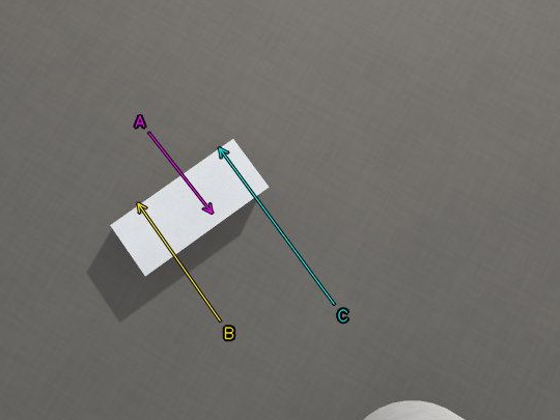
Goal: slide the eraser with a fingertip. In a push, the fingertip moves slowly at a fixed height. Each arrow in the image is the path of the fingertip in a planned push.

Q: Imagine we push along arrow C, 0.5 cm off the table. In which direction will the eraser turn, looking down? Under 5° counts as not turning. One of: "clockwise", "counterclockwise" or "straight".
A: counterclockwise
